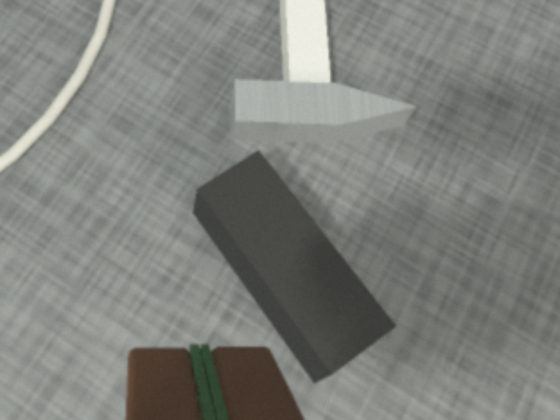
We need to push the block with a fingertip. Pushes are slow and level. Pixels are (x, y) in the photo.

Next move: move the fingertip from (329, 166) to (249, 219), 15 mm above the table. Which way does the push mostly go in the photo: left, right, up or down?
left

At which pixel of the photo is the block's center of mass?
(285, 264)

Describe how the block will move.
It slides, and turns counterclockwise by about 40° (seen from above).
